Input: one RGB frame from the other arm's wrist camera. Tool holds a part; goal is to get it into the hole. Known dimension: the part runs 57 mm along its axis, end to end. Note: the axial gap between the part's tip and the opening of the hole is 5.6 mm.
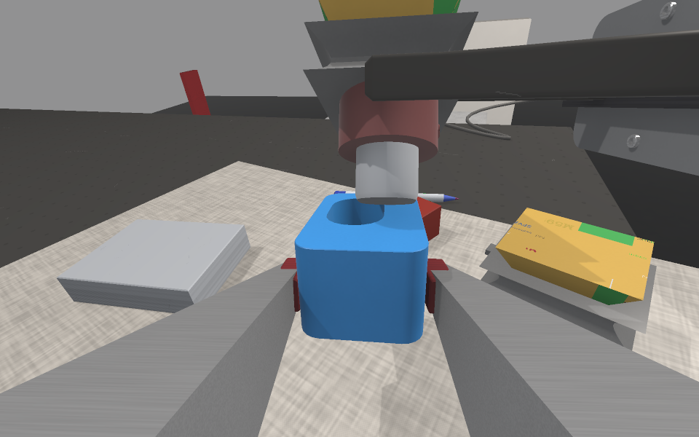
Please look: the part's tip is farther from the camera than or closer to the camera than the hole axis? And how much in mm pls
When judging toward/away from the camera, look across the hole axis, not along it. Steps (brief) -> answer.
Tip at [386, 201], hole at [356, 210]
Gap along the axis ≈ 5.6 mm
Pushed straight in, it lands at [386, 217]
Its miss has a component of 6.9 px closer to the camera
Scale that way ≈ 0.89 px/mm
Offset = 6.9 / 0.89 = 7.8 mm
Answer: closer, 7.8 mm
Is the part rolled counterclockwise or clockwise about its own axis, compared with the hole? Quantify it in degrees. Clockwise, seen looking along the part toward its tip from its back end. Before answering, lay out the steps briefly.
Across its tip, its midline runs from [358, 201] to [414, 201]
Matched to the hole, that would run from [358, 201] to [414, 201]
So it's rolled about 0°
Answer: 0°
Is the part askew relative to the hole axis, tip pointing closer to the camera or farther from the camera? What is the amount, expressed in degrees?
closer, 21°
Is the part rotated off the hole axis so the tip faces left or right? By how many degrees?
left, 1°
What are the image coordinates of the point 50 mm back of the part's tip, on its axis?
[388, 57]
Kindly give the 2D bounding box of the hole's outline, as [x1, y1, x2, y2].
[326, 198, 384, 224]
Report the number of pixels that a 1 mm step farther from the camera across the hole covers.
0.8
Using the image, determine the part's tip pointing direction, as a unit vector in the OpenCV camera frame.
[-0.02, 1.00, -0.03]
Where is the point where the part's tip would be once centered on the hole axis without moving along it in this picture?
[356, 195]
